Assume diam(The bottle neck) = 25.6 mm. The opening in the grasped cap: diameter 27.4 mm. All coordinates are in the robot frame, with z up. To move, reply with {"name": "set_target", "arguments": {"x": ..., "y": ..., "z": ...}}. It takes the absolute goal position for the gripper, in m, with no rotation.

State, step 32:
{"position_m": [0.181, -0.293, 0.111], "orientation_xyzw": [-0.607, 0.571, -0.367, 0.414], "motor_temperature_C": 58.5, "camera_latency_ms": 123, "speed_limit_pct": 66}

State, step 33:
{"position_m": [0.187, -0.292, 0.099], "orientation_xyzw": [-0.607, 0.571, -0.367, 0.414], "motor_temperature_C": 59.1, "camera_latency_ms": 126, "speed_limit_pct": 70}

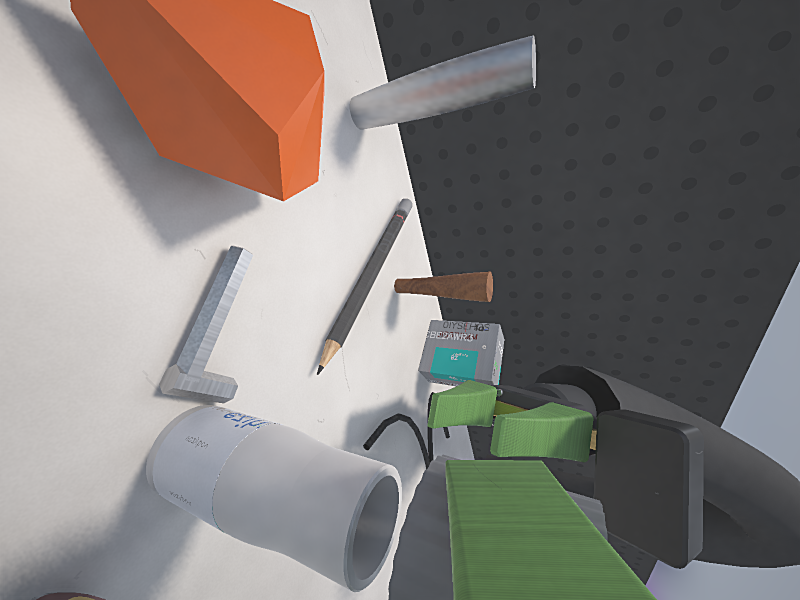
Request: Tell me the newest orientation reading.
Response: [-0.607, 0.571, -0.367, 0.414]
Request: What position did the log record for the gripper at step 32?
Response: [0.181, -0.293, 0.111]
